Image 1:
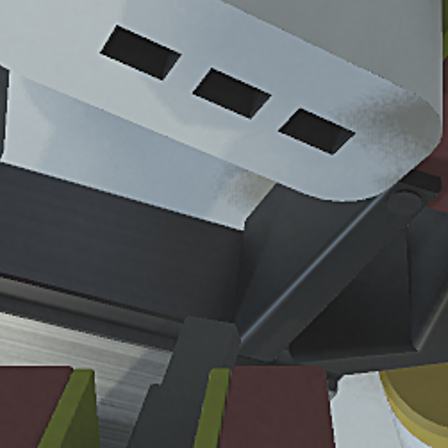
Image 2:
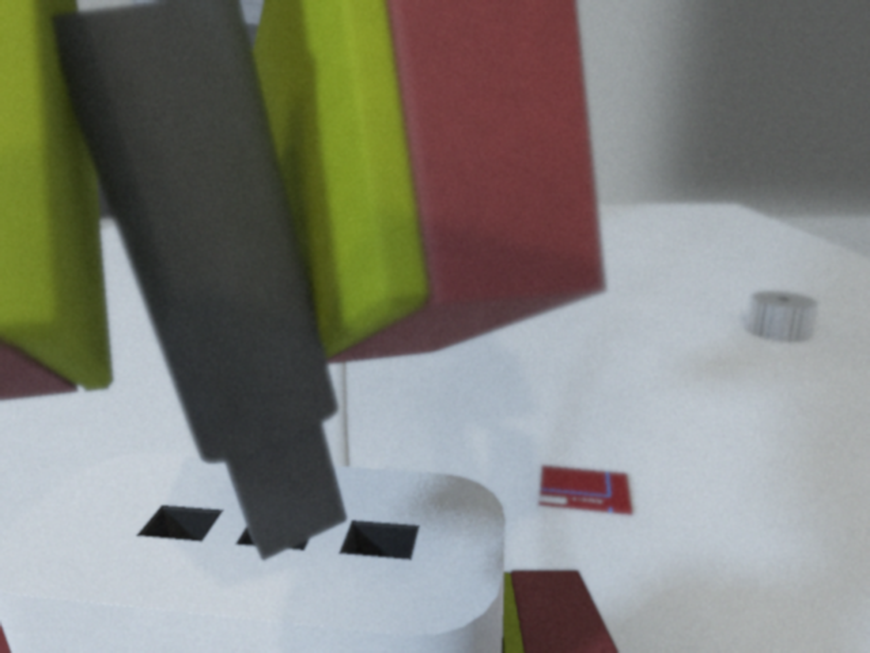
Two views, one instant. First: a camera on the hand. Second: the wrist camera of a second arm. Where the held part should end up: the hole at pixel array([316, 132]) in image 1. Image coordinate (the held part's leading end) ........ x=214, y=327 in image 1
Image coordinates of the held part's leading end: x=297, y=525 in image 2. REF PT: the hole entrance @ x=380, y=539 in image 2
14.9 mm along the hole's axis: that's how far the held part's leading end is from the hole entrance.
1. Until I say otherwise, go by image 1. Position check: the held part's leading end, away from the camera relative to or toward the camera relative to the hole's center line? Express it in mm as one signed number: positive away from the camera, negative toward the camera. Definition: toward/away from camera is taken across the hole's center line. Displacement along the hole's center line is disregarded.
15

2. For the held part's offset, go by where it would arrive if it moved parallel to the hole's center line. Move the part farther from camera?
No

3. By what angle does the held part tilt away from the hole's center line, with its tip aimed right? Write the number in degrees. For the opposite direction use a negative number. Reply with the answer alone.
8

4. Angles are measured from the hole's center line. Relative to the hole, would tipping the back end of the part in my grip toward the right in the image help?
Yes

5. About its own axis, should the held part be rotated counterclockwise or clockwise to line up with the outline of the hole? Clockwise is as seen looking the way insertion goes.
clockwise

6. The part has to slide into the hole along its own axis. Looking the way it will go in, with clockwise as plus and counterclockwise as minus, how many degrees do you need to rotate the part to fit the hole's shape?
+37°

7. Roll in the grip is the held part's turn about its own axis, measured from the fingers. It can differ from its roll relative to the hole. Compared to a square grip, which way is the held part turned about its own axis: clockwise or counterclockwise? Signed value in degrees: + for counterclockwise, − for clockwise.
6
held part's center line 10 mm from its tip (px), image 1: x=180, y=427
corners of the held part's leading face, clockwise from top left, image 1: x=186, y=315, x=236, y=323, x=242, y=339, x=193, y=331
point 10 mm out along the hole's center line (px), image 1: x=306, y=216
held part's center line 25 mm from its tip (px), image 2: x=165, y=84
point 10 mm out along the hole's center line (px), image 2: x=374, y=445
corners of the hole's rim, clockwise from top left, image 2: x=353, y=522, x=416, y=527, x=408, y=557, x=342, y=551
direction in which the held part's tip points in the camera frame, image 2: [0.14, 0.90, 0.42]
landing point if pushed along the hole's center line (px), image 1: x=238, y=202

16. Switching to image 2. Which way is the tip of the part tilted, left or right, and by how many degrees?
Right, 8 degrees

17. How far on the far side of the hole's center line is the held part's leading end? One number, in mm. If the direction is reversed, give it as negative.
-15

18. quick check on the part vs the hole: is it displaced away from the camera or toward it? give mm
toward the camera, 15 mm
